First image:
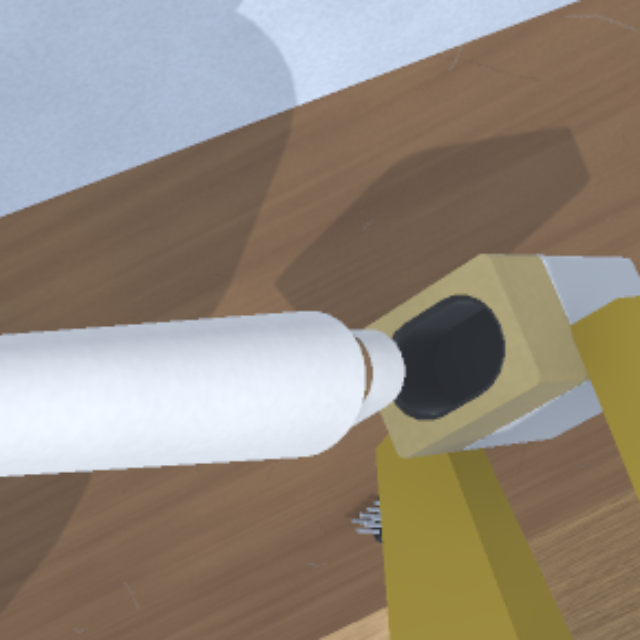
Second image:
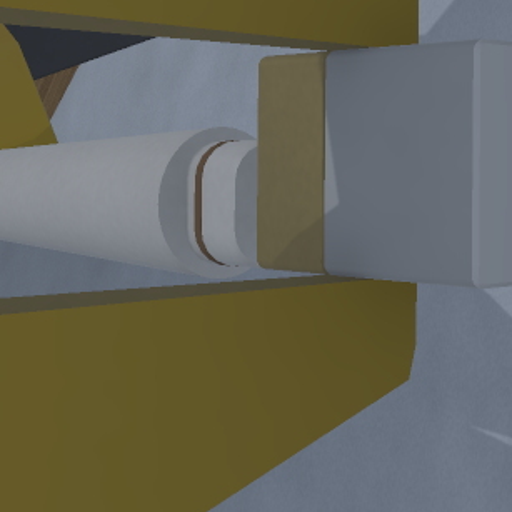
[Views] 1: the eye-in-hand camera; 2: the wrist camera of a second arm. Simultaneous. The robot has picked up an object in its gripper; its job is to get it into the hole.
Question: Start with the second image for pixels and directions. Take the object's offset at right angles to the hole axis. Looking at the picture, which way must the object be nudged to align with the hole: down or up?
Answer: Up

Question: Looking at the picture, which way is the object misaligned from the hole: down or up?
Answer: Down
